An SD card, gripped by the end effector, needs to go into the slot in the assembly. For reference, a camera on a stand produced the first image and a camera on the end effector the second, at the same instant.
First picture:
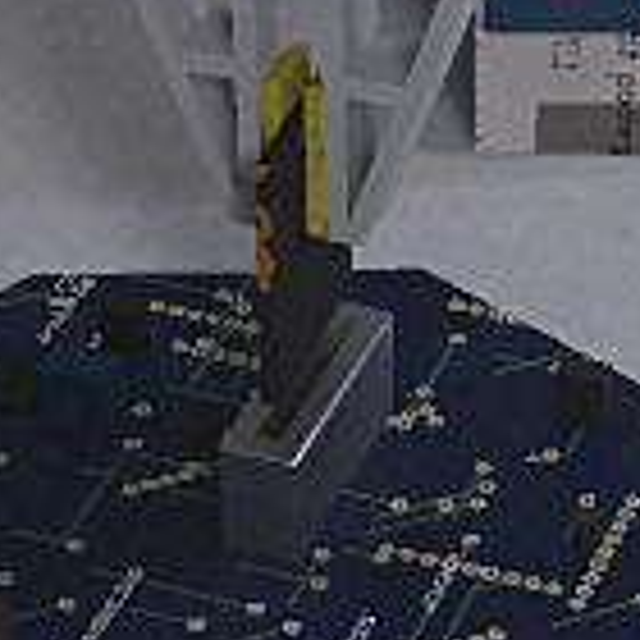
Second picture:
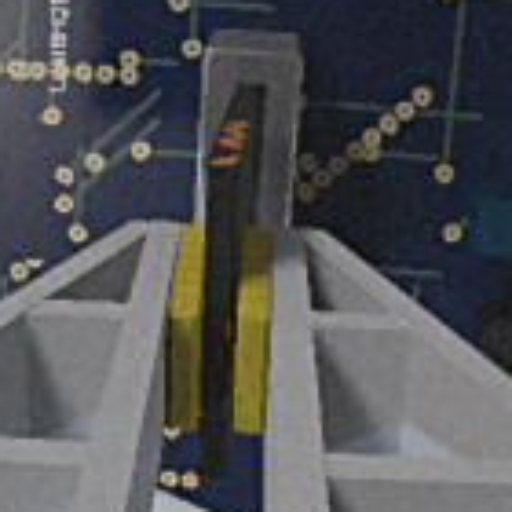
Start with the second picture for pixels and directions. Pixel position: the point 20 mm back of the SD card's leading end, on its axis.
(225, 279)
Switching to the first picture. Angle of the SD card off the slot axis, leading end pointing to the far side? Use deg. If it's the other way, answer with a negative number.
3
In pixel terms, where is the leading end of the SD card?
(308, 343)
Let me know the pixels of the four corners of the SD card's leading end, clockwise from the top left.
(335, 280), (352, 284), (279, 408), (261, 404)
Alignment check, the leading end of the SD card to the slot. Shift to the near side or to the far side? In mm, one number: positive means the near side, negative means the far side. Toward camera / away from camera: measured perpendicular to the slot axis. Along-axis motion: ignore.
0
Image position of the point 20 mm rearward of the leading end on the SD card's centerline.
(305, 197)
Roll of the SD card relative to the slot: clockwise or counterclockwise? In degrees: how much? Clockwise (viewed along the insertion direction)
1 degree counterclockwise
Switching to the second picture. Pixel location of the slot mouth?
(242, 207)
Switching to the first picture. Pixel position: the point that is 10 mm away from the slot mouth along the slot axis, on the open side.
(306, 303)
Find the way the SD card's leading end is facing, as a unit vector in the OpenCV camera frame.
[-0.03, 0.72, 0.69]
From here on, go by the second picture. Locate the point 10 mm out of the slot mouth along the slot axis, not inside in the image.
(239, 237)
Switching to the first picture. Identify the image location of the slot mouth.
(307, 376)
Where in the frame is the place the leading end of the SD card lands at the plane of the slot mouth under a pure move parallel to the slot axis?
(308, 378)
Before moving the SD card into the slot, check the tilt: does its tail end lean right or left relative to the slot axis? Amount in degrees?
0 degrees
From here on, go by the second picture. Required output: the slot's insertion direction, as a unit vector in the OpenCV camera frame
[0.05, -0.36, 0.93]
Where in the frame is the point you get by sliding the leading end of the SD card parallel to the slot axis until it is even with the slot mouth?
(240, 204)
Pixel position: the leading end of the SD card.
(238, 218)
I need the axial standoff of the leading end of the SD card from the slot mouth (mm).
5
